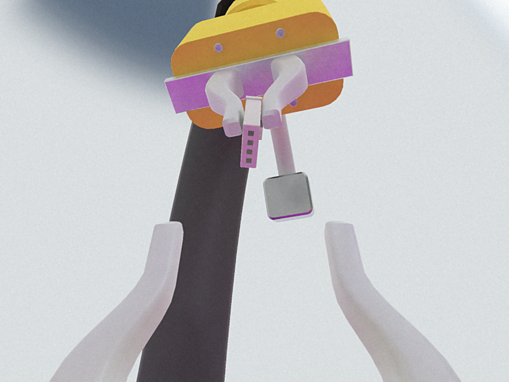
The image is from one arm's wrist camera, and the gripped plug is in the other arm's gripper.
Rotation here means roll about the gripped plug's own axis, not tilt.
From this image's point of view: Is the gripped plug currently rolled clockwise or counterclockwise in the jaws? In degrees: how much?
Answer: 18 deg clockwise
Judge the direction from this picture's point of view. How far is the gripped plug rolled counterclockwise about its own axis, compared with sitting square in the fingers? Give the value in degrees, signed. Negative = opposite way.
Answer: -18
